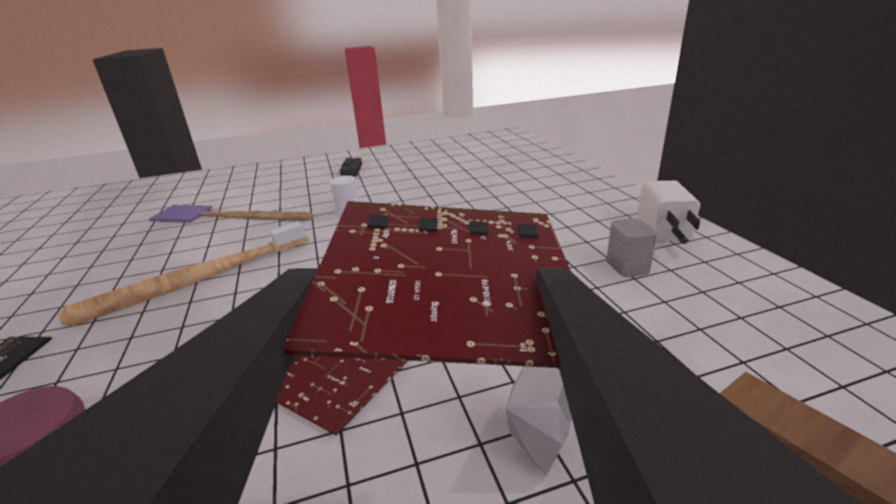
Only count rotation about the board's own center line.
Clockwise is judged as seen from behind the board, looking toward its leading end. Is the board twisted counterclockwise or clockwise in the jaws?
Clockwise
